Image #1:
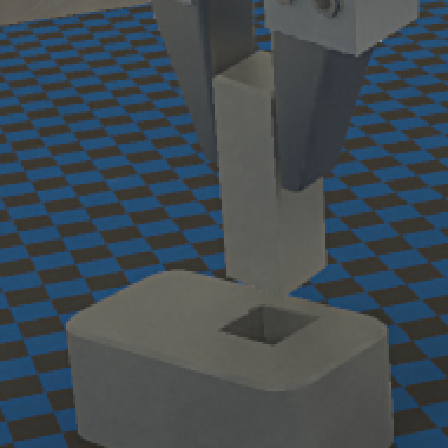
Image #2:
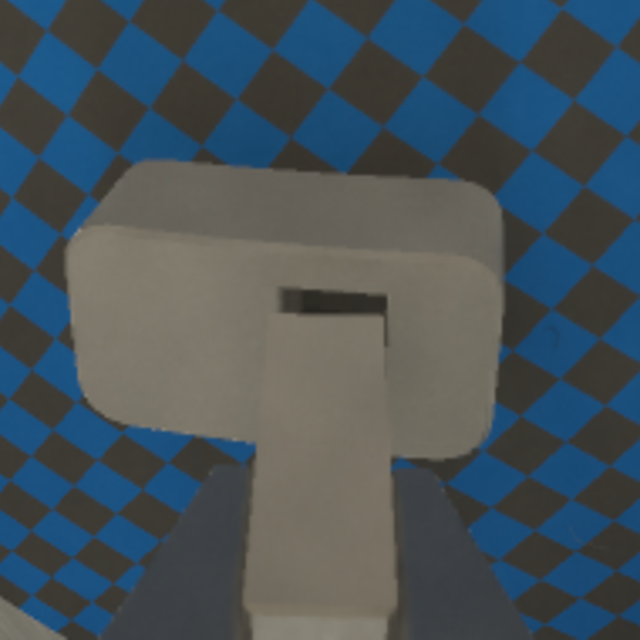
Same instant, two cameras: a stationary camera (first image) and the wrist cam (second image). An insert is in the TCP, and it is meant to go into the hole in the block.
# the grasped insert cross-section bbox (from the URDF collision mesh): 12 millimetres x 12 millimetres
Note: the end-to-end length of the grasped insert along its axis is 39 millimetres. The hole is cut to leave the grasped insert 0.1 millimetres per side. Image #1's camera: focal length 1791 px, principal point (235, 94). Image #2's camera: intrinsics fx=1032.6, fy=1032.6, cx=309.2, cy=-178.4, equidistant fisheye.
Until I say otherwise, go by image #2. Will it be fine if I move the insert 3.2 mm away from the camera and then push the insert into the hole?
Not yet. Tilt the insert's back end 9° left and 6° toward the camera, pivoting on its tip. Then make that move, and slide it straight in.
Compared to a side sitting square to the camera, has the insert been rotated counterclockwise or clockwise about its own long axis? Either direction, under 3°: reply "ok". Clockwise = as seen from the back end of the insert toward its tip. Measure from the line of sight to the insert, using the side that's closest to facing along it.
ok
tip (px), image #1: (276, 274)
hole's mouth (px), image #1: (267, 323)
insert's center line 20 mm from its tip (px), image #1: (270, 172)
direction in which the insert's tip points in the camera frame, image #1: [0.06, 0.88, 0.47]
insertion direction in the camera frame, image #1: [0.08, 0.95, 0.29]
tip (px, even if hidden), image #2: (325, 350)
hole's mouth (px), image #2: (332, 336)
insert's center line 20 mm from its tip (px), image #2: (322, 487)
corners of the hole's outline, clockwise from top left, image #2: (280, 288), (386, 296), (383, 381), (281, 372)
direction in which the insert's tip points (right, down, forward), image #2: [0.02, -0.23, 0.97]
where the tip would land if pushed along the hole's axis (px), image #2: (335, 314)
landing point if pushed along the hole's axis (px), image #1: (280, 316)
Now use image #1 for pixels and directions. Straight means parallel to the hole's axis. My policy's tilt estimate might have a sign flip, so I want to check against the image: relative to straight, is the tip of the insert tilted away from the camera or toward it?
The tip is tilted away from the camera.
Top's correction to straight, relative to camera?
11° away from the camera.
